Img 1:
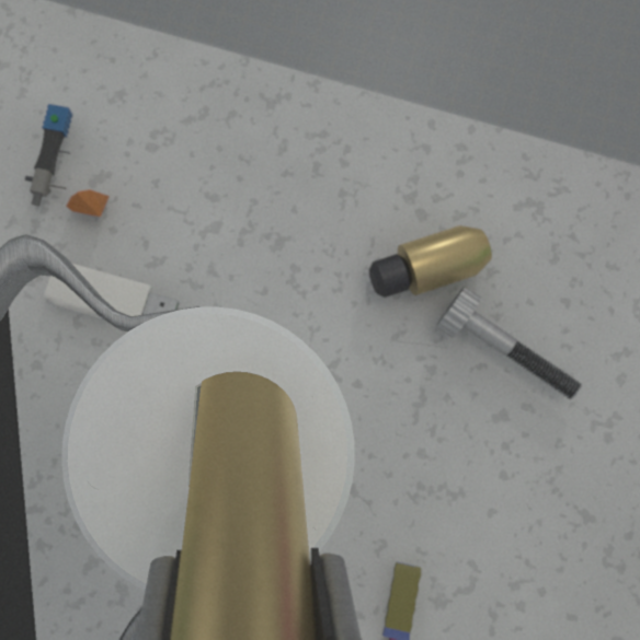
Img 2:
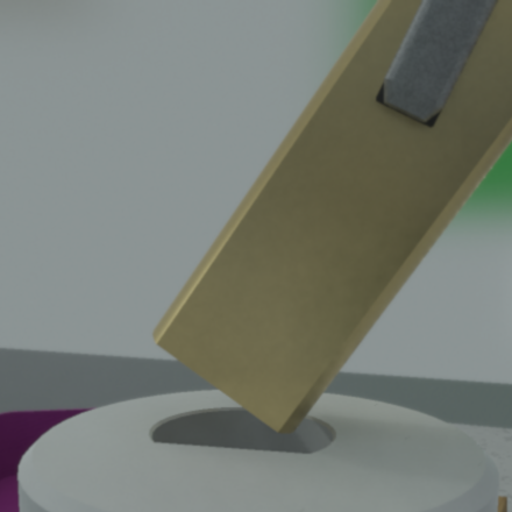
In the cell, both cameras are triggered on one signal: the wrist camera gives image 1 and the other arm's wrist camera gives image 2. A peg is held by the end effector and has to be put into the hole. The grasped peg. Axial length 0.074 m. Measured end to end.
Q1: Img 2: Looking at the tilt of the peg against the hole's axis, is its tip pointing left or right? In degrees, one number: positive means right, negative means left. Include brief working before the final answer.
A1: Tip at (225, 378)
30 mm back along its center line: (367, 180)
If it were straight, that would be at (227, 134)
The difference has a component of 139.7 px right
At about 8.33 px/mm, that's 139.7 / 8.33 = 16.8 mm
Its tail end leans asin(16.8 / 30) = 34° that way, so its tip points left
=> -34
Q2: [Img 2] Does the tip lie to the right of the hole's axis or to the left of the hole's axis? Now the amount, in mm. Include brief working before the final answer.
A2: Tip at (225, 378), hole at (242, 431)
Gap along the axis ≈ 6.3 mm
Pushed straight in, it lands at (225, 425)
Its miss has a component of 17.2 px left
Scale that way ≈ 7.87 px/mm
Offset = 17.2 / 7.87 = 2.2 mm
=> 2.2 mm left
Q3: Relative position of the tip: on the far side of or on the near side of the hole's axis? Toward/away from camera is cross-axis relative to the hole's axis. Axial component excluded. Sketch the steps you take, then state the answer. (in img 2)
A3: Tip at (225, 378), hole at (242, 431)
Gap along the axis ≈ 6.3 mm
Pushed straight in, it lands at (225, 425)
Its miss has a component of 5.4 px to the far side
Scale that way ≈ 2.26 px/mm
Offset = 5.4 / 2.26 = 2.4 mm
=> far side
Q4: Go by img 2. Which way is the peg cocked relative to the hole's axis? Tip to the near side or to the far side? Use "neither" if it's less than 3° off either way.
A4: far side
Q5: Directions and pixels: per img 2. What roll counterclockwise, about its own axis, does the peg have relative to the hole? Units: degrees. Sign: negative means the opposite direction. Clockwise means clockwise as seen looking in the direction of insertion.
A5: 3
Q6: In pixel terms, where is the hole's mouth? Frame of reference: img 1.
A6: (228, 437)
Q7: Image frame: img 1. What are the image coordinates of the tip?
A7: (237, 423)
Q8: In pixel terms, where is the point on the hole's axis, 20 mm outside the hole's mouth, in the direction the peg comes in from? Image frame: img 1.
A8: (220, 438)
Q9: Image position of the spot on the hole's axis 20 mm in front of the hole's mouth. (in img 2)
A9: (244, 272)
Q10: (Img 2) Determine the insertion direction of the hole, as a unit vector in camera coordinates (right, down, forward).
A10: [-0.01, 0.98, 0.19]
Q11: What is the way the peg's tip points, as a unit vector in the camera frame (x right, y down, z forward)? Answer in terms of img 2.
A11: [-0.57, 0.79, 0.21]
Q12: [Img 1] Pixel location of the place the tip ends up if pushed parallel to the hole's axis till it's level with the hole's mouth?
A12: (239, 424)
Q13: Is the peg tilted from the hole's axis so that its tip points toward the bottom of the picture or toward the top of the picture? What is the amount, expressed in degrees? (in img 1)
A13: 34° up
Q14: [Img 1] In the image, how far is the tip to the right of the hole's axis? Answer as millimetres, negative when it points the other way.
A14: 2.0
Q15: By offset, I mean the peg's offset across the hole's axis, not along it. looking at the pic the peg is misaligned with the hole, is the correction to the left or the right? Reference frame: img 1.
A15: to the left
